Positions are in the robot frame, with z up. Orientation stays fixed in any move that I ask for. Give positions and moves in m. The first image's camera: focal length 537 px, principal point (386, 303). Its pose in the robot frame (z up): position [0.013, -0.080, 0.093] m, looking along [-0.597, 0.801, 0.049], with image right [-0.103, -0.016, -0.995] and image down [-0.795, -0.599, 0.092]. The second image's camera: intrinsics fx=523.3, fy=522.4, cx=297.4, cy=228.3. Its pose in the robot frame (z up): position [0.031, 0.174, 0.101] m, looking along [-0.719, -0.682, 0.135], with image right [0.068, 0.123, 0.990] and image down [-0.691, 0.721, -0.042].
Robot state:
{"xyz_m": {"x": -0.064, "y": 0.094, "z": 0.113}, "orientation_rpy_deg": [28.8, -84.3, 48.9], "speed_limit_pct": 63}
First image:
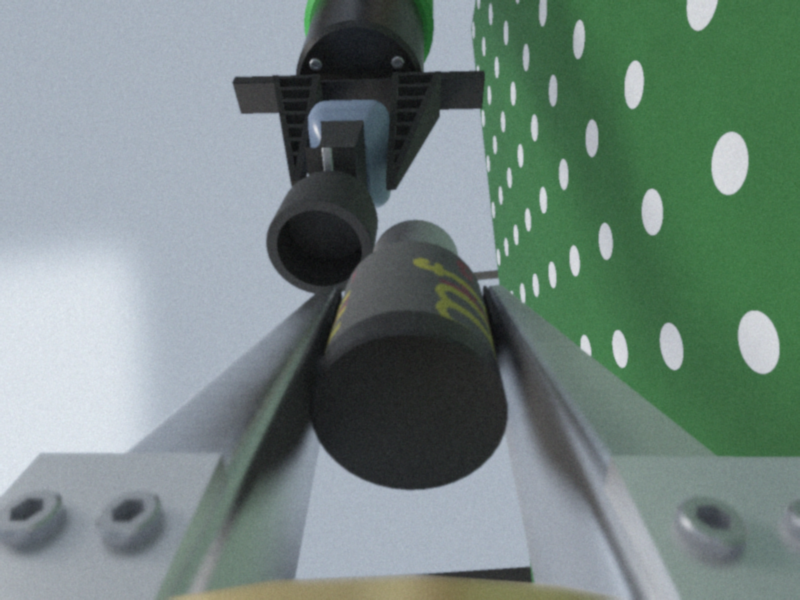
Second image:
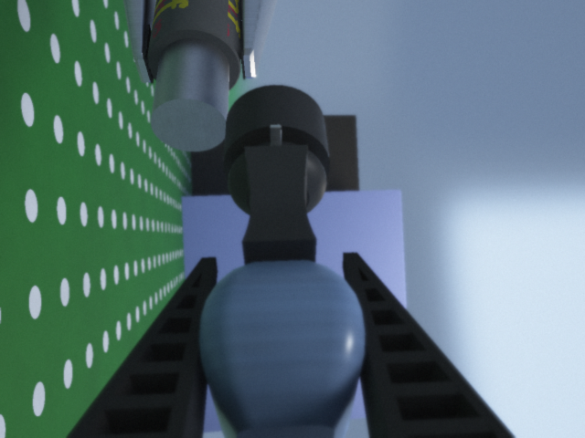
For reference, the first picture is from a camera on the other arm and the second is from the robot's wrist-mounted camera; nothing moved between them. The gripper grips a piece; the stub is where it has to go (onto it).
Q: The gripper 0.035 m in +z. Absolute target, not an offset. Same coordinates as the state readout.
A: {"x": -0.064, "y": 0.094, "z": 0.148}
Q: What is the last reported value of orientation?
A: [28.8, -84.3, 48.9]
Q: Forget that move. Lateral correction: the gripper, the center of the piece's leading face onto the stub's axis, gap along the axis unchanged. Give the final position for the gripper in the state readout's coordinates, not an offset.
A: {"x": -0.068, "y": 0.092, "z": 0.087}
